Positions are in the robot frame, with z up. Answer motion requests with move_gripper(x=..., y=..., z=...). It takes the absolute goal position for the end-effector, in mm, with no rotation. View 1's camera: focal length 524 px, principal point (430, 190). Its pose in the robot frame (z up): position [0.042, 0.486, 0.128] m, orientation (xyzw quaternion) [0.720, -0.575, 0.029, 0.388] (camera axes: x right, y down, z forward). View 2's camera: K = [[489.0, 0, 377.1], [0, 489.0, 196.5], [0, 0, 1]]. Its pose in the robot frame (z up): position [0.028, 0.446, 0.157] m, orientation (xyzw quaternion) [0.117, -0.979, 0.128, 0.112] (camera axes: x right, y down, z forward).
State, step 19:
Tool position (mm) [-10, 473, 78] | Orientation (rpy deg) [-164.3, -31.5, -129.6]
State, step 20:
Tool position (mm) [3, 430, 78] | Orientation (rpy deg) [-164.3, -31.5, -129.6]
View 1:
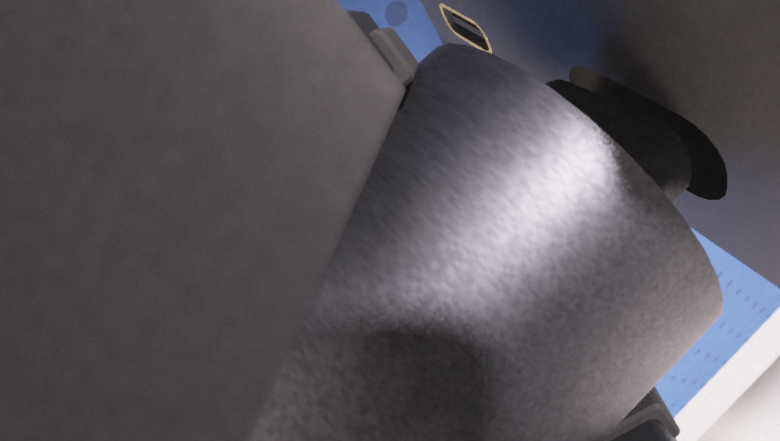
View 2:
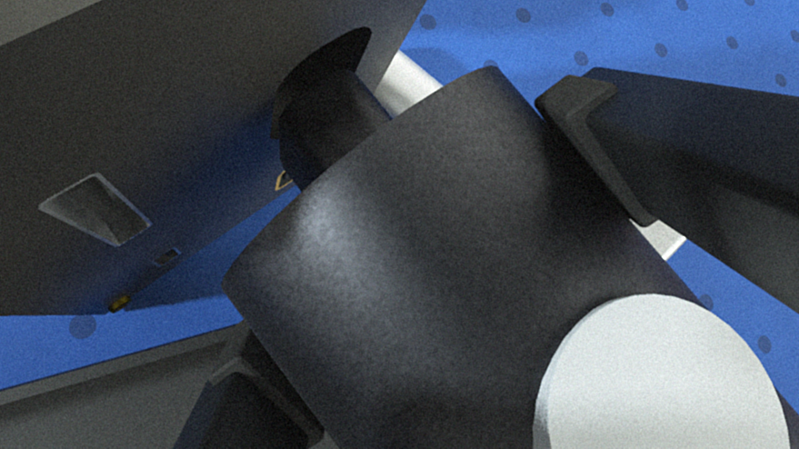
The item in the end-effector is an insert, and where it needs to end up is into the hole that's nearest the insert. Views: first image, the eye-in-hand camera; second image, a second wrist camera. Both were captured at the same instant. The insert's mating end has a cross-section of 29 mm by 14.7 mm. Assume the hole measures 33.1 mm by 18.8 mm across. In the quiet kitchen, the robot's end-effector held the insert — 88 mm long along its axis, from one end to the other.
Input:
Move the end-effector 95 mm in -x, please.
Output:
move_gripper(x=-92, y=430, z=78)

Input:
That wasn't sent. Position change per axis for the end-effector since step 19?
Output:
[13, -43, 0]
